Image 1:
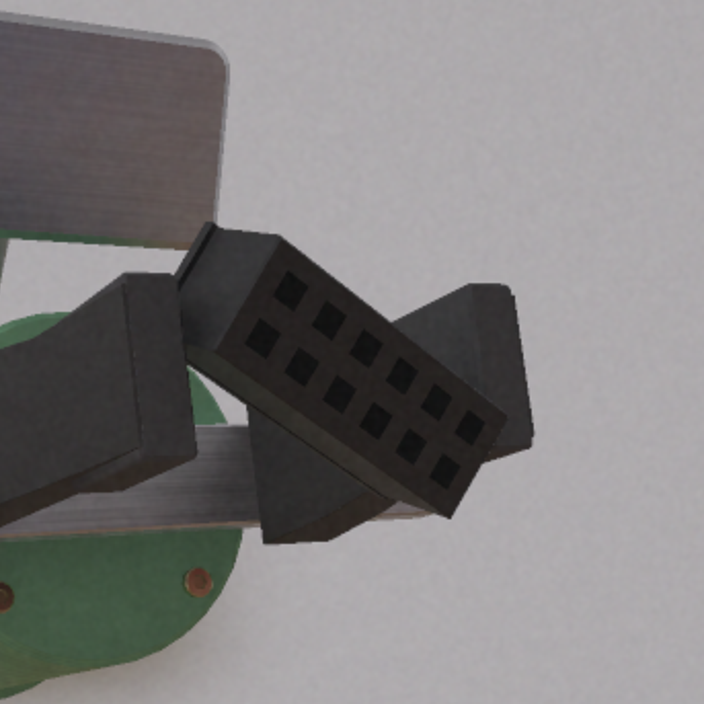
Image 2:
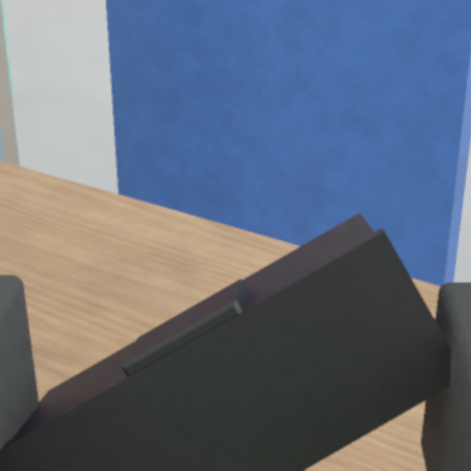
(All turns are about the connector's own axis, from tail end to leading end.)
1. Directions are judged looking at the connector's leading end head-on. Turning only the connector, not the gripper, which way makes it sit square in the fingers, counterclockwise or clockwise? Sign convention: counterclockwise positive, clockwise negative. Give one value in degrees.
31
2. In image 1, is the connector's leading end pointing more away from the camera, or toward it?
Toward
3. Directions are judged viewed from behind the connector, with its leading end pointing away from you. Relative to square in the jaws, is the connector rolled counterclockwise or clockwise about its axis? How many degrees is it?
31° counterclockwise
